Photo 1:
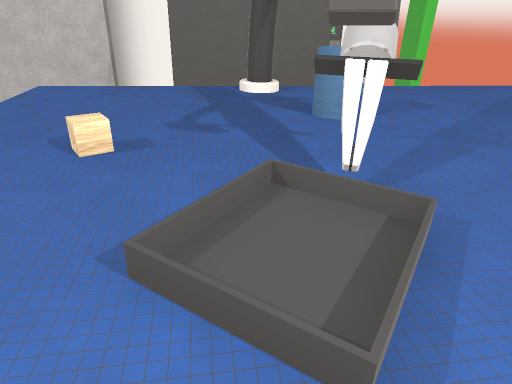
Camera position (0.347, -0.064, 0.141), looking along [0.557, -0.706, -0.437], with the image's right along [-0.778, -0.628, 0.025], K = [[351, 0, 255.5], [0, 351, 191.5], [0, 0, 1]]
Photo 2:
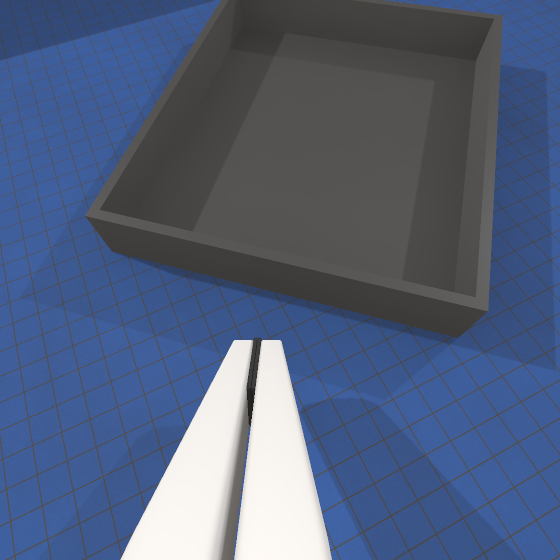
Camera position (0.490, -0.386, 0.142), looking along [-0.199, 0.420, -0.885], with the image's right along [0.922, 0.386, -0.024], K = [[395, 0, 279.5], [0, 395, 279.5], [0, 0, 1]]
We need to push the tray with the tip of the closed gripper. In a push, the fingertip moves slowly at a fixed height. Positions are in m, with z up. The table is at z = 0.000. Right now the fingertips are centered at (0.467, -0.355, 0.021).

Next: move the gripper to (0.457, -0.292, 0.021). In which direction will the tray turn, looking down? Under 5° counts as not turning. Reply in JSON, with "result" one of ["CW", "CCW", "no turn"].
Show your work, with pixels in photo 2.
The push goes from (258, 354) to (301, 197).
In photo 2, it goes mostly up.
The center of mass is at (322, 133). Projected to the push's height, it's at (324, 108).
The push's line passes through the center of mass.
Pushing up, through the center of mass, slides it with almost no turn.
Answer: {"result": "no turn"}

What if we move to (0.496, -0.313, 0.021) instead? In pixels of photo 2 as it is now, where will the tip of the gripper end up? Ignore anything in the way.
(384, 276)
